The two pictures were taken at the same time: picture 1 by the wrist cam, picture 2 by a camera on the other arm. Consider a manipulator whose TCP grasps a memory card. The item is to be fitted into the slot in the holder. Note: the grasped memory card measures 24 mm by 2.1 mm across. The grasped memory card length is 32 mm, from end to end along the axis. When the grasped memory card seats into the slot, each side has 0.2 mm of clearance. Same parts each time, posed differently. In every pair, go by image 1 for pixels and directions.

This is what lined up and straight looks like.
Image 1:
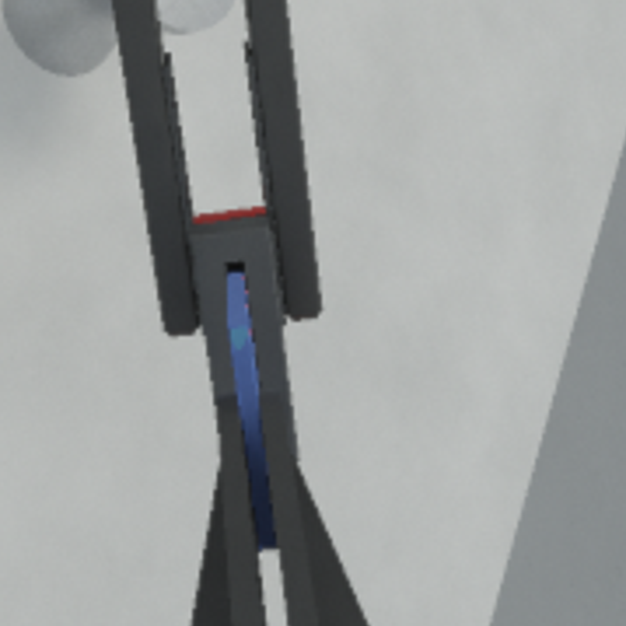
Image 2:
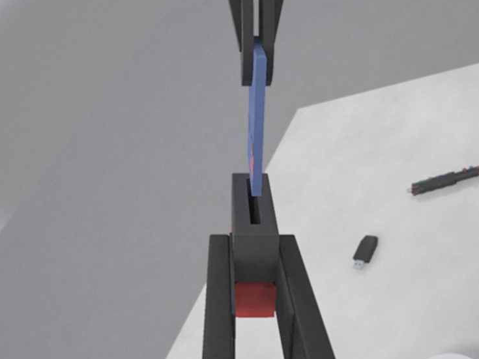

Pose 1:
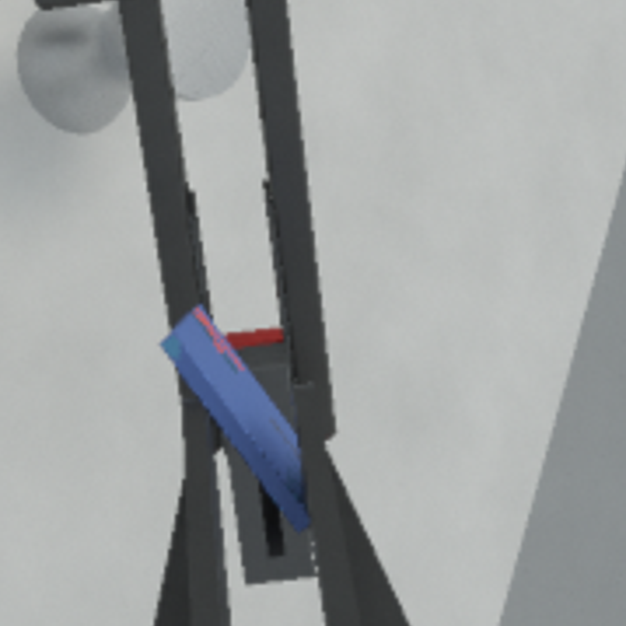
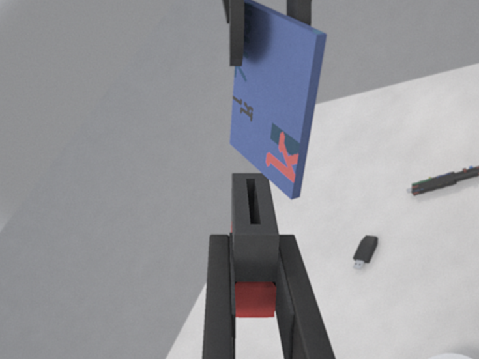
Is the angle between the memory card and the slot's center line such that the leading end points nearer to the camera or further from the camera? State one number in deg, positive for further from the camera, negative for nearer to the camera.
6.5
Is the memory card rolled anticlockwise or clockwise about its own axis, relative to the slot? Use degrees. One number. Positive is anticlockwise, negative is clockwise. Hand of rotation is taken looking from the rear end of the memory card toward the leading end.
29.0
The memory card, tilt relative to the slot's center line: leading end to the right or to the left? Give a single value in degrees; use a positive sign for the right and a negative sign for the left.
3.1
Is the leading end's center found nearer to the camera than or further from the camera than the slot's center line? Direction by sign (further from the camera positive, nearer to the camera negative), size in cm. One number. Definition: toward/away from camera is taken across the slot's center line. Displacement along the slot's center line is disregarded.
-1.85
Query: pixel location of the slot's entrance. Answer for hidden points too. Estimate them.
(266, 477)
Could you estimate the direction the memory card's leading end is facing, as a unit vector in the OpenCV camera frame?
[0.10, -0.05, 0.99]

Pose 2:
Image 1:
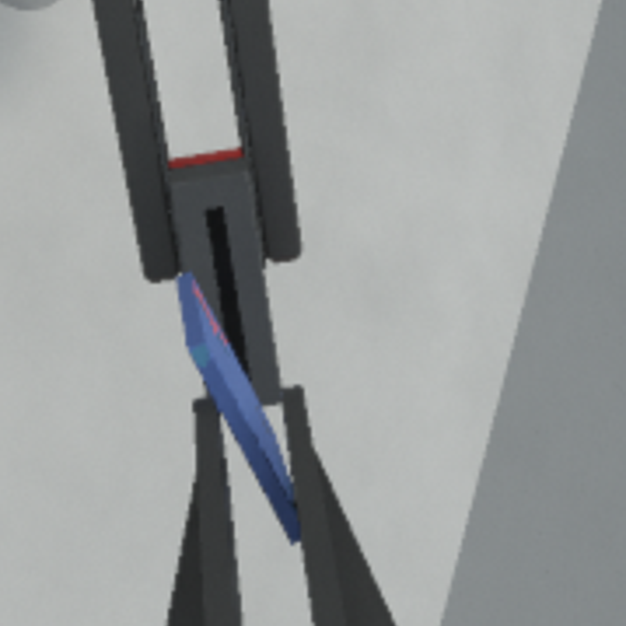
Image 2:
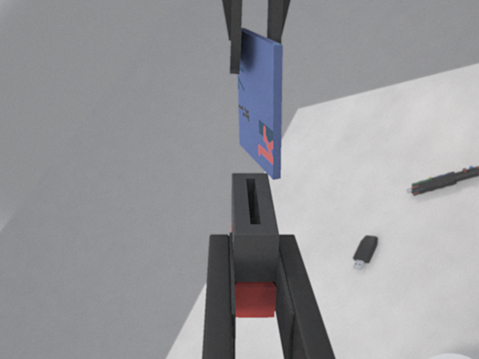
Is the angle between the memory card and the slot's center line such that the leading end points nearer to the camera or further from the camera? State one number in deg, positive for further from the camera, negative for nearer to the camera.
0.0
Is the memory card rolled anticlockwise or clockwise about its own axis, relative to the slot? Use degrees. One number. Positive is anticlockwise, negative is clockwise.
17.8
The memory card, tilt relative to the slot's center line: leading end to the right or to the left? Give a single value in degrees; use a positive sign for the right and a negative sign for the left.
-2.3
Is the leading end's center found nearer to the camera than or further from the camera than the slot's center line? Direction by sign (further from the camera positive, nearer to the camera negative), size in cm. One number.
0.54
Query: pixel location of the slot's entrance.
(228, 296)
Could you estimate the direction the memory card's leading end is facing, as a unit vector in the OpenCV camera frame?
[-0.04, -0.21, 0.98]

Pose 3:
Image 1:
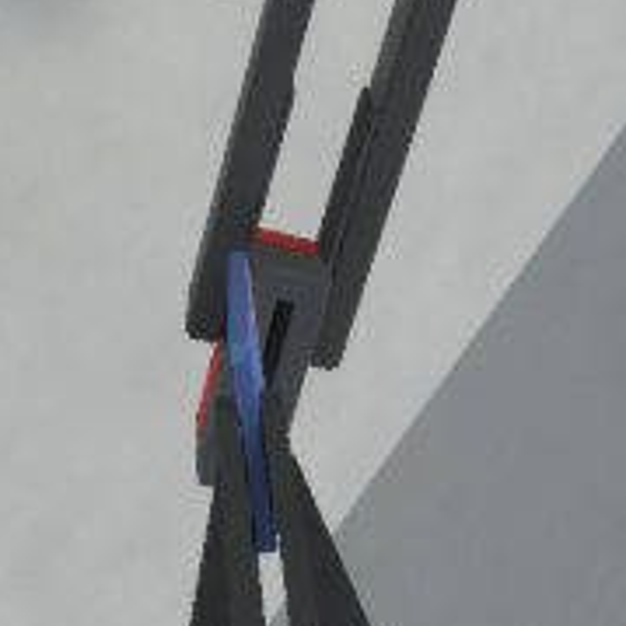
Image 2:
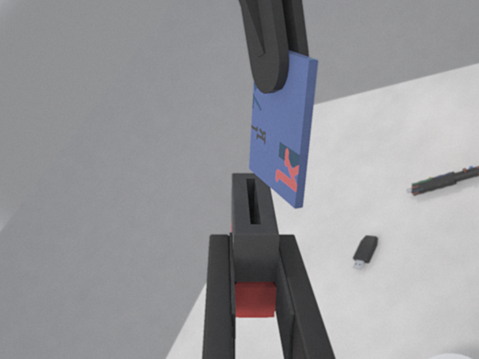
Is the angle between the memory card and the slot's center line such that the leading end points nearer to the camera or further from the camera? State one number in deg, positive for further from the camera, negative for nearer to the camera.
-2.2
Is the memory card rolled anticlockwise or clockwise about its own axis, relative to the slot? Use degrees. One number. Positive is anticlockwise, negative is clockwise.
21.5
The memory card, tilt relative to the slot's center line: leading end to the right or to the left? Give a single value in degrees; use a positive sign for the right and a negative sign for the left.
2.9
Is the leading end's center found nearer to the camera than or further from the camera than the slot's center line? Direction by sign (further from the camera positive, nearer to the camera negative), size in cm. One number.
-0.90
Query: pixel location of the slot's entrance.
(263, 385)
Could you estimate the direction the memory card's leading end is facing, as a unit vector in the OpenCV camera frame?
[0.04, -0.28, 0.96]
